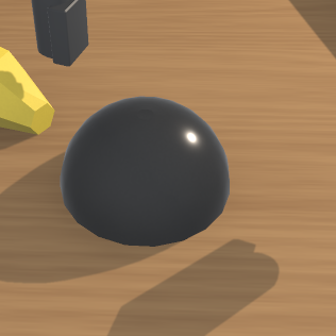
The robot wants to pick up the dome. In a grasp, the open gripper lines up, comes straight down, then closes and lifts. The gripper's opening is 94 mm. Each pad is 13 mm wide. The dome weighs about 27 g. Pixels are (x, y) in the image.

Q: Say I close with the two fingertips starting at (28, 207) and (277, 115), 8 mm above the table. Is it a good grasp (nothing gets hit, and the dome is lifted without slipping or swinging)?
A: Yes
